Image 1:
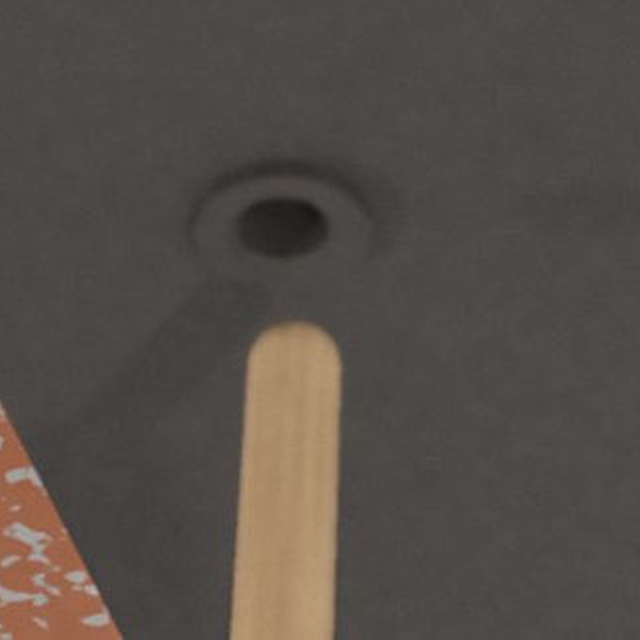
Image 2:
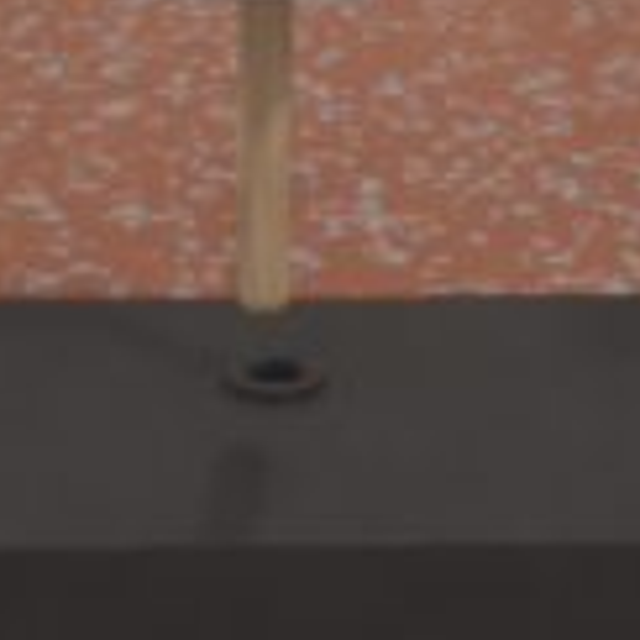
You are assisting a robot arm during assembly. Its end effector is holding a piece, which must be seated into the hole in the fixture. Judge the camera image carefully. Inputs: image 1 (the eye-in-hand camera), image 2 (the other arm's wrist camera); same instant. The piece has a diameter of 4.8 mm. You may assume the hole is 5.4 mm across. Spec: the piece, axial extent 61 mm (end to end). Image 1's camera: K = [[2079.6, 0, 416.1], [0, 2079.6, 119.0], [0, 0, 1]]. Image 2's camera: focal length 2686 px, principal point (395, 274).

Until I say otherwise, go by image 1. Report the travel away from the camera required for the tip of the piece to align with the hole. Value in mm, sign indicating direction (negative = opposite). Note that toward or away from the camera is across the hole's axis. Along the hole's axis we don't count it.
-1
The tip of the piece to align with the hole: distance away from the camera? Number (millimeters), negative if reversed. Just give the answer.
-1
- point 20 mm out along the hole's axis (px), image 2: (274, 169)
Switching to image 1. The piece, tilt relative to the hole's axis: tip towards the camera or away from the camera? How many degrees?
0°
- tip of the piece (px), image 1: (295, 331)
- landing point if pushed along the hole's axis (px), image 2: (263, 371)
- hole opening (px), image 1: (282, 235)
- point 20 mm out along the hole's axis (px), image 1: (280, 545)
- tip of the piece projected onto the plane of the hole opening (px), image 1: (296, 246)
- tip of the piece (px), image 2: (263, 312)
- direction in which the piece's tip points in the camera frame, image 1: [0.00, -0.72, 0.69]
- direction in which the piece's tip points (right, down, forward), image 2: [-0.02, 0.94, 0.35]
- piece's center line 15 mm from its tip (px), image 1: (284, 573)
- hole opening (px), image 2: (275, 369)
